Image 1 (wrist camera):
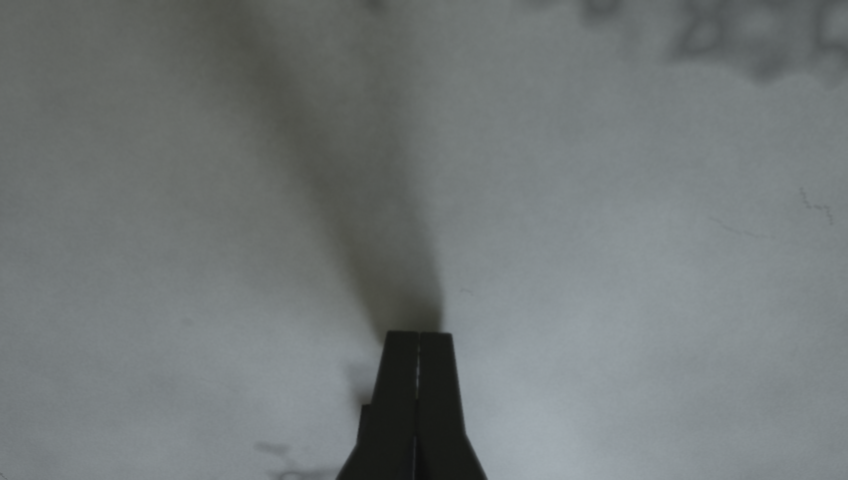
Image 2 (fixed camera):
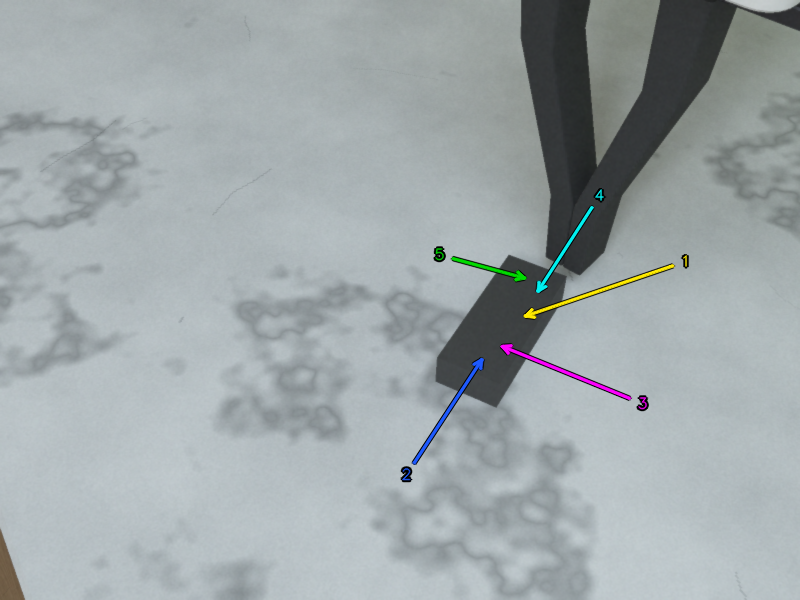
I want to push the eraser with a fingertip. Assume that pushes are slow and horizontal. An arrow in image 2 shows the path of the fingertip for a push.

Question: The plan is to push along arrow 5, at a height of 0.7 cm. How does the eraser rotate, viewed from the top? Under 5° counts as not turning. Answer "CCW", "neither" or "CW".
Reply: CW
